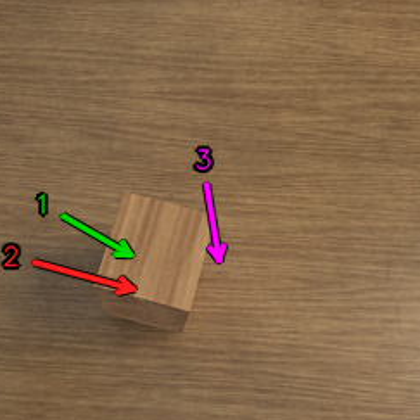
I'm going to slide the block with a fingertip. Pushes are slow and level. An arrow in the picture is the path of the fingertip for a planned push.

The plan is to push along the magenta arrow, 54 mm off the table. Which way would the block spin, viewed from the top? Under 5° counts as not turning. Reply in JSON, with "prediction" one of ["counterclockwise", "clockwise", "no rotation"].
{"prediction": "clockwise"}
